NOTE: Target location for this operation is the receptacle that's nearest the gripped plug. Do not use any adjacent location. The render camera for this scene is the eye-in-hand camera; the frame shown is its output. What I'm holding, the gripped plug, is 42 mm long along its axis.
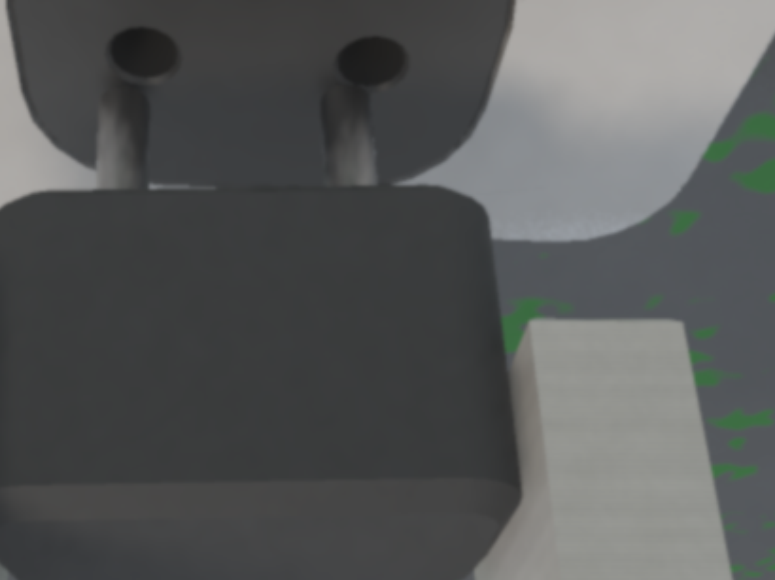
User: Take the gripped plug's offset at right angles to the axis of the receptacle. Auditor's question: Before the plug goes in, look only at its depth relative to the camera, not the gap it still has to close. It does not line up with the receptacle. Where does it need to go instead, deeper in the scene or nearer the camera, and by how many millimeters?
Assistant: Nearer the camera, 3.8 mm
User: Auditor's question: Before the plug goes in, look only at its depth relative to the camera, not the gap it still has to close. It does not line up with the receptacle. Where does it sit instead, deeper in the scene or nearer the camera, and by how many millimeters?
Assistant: Deeper in the scene, 3.8 mm
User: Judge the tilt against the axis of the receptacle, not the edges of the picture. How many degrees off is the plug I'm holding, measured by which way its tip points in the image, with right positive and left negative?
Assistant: -2°
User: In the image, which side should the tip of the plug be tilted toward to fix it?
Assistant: Right
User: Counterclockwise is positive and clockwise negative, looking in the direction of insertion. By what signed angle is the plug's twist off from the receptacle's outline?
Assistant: +2°
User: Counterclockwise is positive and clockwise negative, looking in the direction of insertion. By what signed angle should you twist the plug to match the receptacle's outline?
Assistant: -2°
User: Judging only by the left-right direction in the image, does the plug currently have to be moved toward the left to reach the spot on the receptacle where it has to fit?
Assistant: No
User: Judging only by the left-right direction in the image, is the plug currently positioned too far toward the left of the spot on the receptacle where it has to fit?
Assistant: Yes
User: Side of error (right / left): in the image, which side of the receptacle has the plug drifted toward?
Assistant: Left
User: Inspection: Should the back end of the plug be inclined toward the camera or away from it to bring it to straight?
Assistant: The back end should be inclined 3° toward the camera.
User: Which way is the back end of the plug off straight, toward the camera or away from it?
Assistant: Away from the camera, by 3°.
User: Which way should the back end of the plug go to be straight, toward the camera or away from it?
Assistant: Toward the camera, by 3°.
